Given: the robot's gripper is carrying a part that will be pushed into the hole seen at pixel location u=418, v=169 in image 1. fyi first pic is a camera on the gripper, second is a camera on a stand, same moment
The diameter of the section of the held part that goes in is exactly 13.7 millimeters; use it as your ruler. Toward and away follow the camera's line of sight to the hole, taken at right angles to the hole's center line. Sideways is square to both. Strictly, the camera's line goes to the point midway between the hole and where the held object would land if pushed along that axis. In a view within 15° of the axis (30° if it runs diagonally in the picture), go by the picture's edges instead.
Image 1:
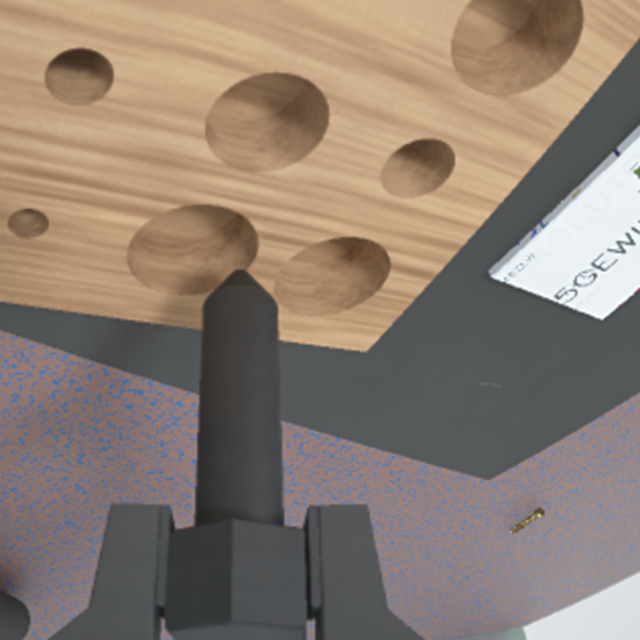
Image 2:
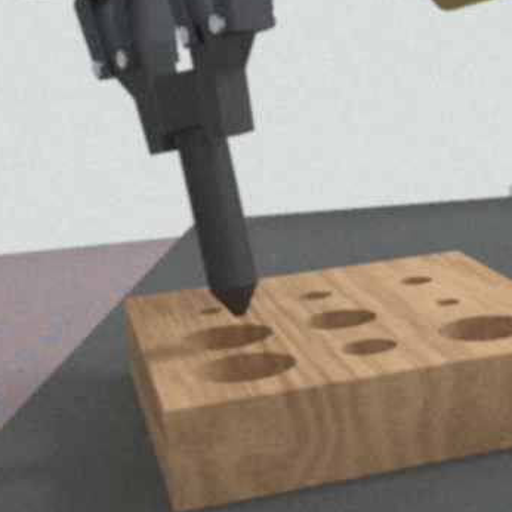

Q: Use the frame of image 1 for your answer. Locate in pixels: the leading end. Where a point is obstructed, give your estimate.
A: (240, 273)

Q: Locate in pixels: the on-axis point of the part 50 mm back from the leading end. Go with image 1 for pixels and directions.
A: (239, 527)

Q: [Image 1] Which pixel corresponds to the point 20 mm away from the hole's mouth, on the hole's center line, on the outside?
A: (456, 246)

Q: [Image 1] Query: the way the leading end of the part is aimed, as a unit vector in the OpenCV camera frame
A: [0.02, -0.80, 0.60]

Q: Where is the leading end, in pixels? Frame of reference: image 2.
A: (240, 316)

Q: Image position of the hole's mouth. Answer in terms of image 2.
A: (368, 346)

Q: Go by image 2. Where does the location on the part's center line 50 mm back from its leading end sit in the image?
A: (201, 136)

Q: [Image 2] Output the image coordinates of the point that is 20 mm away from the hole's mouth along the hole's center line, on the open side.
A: (362, 272)

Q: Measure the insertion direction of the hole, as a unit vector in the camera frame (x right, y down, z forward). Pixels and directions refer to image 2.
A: [0.07, 0.98, 0.18]

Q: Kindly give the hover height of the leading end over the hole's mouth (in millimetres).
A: 7.0 mm

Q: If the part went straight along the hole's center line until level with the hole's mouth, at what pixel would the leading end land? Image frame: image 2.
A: (243, 340)

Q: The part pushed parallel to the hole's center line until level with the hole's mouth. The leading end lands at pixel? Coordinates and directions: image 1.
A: (233, 246)

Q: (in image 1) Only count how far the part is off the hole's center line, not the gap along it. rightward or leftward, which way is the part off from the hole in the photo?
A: leftward

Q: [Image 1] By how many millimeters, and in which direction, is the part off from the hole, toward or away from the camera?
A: 3.0 mm away from the camera

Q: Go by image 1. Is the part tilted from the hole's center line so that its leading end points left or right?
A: Right

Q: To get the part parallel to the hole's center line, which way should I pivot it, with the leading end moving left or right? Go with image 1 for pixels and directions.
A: Left

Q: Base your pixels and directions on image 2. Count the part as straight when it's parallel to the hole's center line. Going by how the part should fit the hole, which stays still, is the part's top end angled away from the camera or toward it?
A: The top end is angled 8 degrees away from the camera.

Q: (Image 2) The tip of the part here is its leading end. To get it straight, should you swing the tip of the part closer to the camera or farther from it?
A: farther
